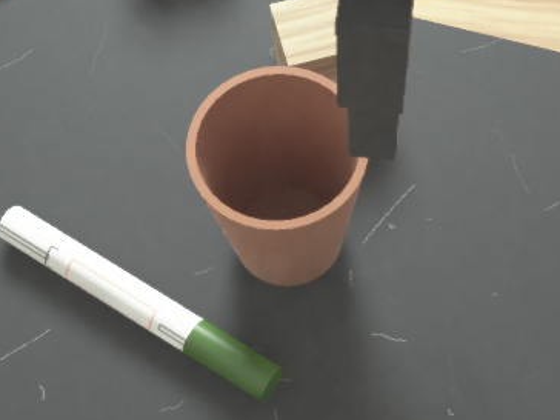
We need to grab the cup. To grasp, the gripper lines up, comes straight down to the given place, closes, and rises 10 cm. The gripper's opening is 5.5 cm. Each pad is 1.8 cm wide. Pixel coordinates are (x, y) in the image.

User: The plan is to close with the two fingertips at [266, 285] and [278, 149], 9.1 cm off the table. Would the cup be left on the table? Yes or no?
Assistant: Yes
